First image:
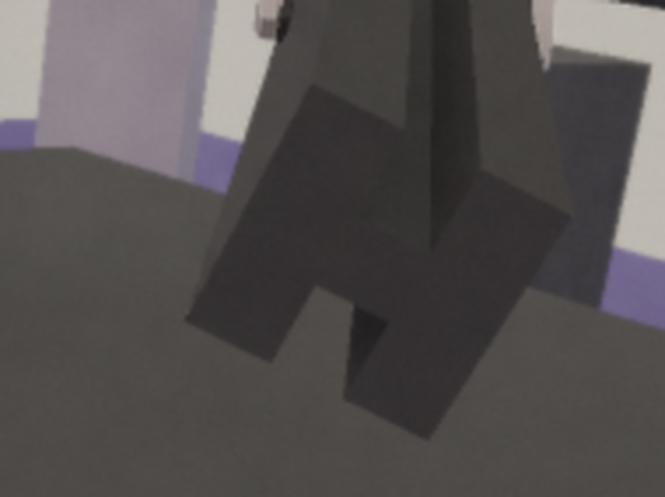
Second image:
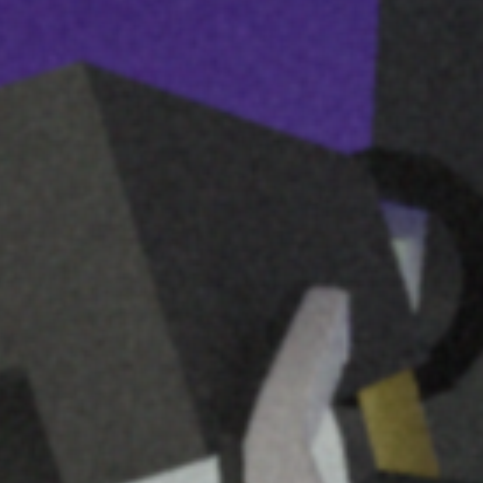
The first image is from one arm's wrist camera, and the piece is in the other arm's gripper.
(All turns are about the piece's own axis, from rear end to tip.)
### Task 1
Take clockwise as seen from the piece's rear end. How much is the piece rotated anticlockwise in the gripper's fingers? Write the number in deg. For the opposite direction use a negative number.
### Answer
19.3

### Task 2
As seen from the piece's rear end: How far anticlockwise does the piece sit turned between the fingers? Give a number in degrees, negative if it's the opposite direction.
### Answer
19.3
